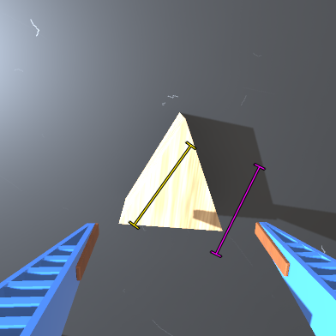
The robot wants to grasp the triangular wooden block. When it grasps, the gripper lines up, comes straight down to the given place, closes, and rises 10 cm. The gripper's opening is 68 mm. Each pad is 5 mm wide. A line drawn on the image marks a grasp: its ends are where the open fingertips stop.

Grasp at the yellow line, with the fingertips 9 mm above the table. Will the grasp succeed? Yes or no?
No
